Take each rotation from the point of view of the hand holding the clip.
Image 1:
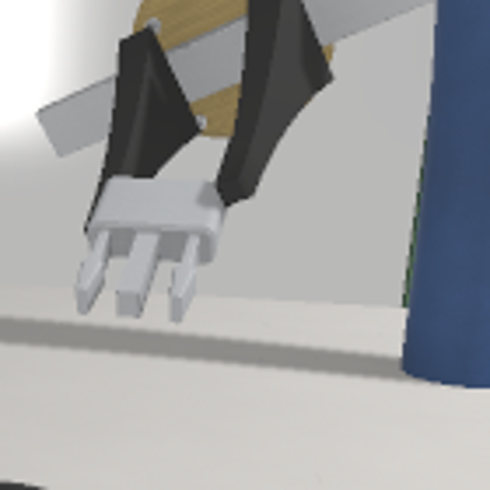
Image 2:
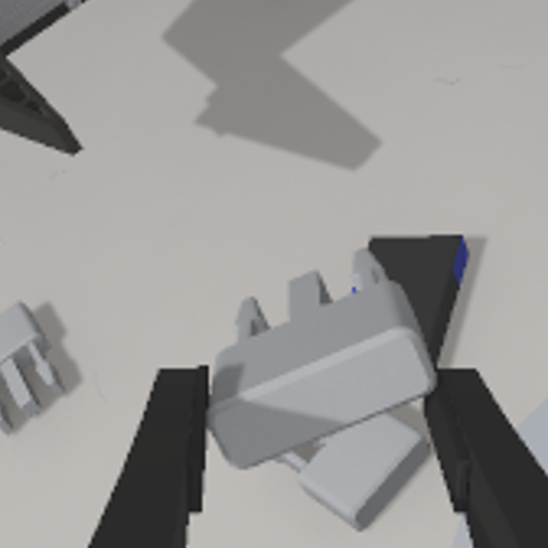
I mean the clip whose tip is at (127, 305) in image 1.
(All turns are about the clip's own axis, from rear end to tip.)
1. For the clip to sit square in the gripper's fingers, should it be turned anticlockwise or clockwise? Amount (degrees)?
Clockwise, 25.2 deg

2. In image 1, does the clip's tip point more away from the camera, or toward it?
Toward

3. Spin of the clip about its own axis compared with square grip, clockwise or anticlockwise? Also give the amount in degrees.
Anticlockwise, 25.2 deg
